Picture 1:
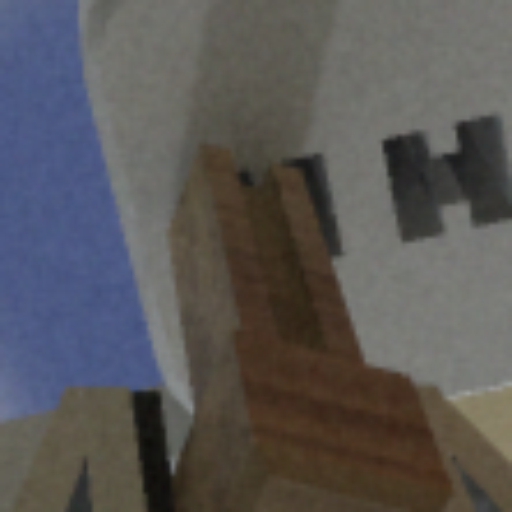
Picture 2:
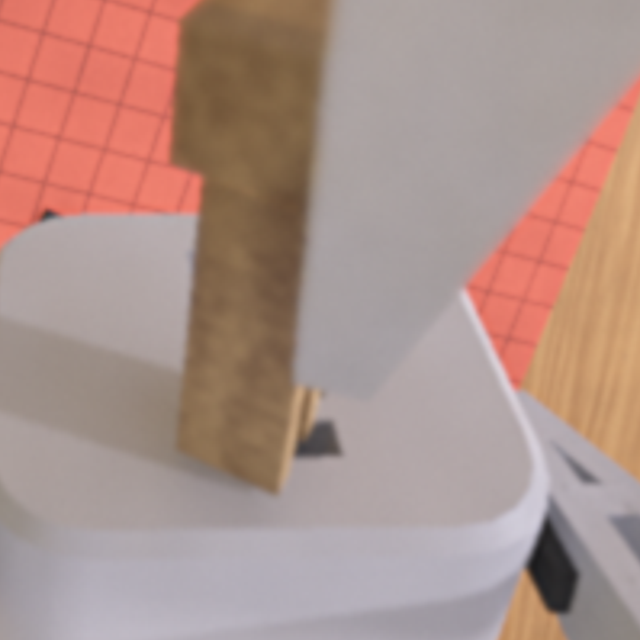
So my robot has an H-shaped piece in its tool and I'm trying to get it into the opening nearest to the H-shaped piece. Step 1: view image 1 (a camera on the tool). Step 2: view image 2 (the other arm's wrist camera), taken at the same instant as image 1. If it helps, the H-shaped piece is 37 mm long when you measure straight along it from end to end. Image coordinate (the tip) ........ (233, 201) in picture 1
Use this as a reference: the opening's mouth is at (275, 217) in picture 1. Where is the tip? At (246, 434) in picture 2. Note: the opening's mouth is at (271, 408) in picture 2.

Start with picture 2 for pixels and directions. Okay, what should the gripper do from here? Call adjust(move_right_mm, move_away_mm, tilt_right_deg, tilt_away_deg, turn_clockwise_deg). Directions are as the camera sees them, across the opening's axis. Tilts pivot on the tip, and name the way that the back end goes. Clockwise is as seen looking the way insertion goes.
adjust(1.6, 3.4, 0, 0, -31)
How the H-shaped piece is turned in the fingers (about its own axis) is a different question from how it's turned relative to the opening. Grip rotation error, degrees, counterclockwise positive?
-16°
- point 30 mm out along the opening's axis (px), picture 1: (353, 490)
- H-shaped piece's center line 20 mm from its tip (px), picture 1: (272, 363)
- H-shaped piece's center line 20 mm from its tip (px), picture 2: (276, 224)
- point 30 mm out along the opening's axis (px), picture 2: (323, 78)
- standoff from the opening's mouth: 0.6 mm
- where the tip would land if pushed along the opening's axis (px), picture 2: (245, 439)
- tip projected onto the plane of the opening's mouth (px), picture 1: (232, 197)
